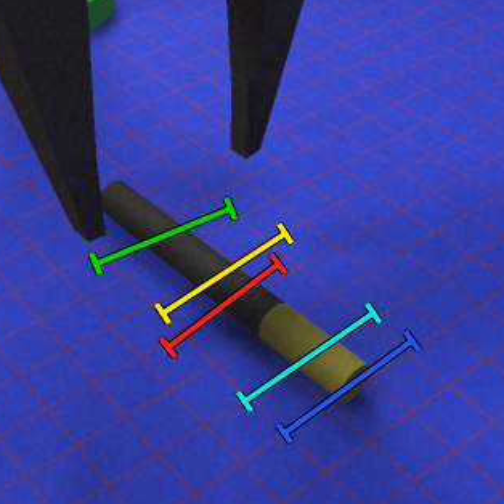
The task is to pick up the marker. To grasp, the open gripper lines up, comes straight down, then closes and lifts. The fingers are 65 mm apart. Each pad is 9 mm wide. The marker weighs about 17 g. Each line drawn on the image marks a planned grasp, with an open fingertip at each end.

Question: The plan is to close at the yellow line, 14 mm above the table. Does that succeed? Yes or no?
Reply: No
